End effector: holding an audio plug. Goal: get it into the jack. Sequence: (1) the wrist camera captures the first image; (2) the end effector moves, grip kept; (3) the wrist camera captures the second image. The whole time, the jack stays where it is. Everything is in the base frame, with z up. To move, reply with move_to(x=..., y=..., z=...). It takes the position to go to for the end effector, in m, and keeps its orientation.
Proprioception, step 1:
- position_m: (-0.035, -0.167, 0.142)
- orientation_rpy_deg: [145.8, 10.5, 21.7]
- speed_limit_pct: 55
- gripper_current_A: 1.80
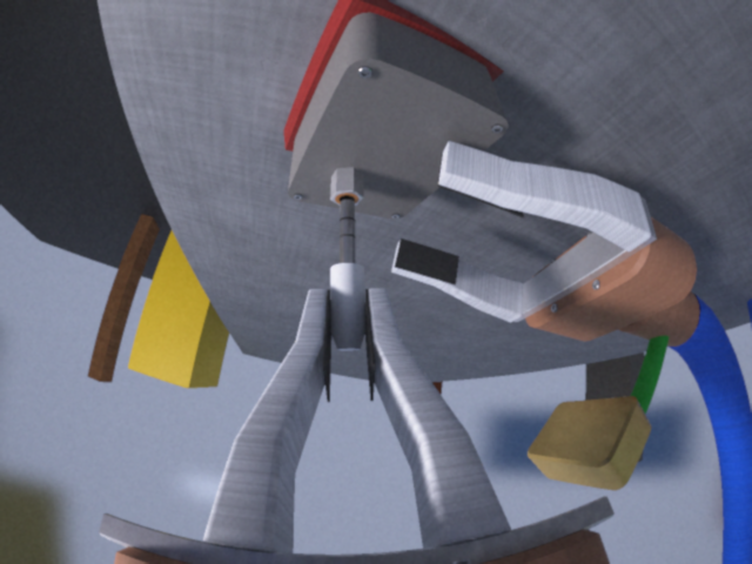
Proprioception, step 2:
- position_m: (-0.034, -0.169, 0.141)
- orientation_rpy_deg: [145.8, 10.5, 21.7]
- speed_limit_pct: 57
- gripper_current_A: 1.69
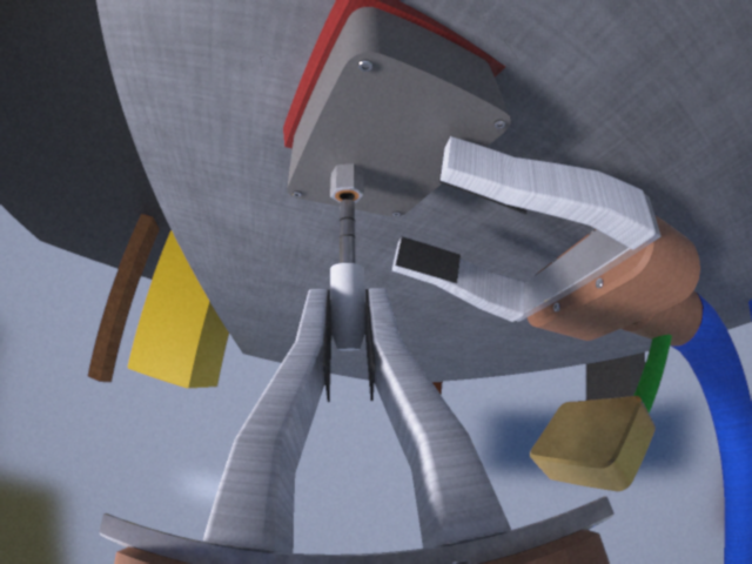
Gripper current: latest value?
1.69 A

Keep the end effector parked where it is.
move_to(x=-0.034, y=-0.169, z=0.141)
